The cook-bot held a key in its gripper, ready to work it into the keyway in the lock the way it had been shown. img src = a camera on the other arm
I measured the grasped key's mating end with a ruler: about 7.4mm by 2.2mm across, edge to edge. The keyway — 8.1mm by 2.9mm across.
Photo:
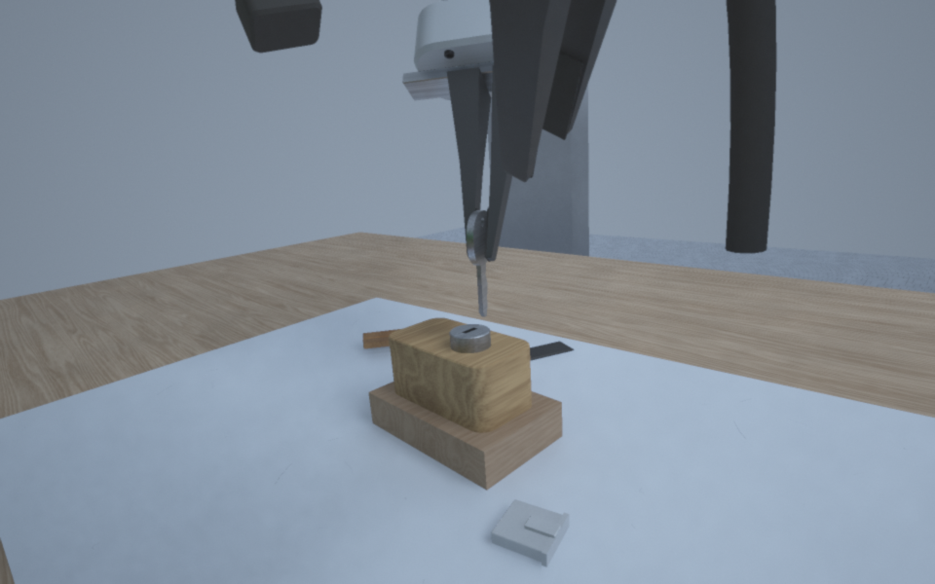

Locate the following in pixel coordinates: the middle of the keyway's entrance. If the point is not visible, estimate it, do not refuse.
(469, 330)
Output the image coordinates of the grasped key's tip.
(484, 315)
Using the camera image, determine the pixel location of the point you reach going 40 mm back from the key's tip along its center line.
(479, 232)
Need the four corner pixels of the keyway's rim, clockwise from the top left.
(461, 332), (473, 327), (477, 328), (465, 333)
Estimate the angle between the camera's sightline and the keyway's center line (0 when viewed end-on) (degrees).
70°
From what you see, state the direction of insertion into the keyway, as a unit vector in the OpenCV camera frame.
[0.07, 0.96, 0.27]
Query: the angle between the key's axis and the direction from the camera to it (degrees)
71°
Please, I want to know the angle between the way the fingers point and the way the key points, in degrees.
30°
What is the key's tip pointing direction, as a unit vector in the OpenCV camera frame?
[0.06, 0.96, 0.29]
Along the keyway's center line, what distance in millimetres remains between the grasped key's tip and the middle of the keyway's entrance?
5.4 mm
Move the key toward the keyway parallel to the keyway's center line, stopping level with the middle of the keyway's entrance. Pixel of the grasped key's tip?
(484, 326)
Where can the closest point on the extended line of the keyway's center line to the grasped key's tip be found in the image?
(468, 319)
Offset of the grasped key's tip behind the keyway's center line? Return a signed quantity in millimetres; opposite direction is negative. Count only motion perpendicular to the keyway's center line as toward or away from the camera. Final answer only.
4.2
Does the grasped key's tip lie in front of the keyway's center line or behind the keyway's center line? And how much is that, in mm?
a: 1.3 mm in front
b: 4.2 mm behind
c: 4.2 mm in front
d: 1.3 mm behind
b
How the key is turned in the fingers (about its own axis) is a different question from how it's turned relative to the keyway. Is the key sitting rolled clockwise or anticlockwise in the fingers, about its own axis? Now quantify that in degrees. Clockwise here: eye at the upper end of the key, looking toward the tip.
Hard to tell from this view: probably between 17° clockwise and 14° anticlockwise. A closer look or another angle would help.
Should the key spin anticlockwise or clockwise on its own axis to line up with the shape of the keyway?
clockwise
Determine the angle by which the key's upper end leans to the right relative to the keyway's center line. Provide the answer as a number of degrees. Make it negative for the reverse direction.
1
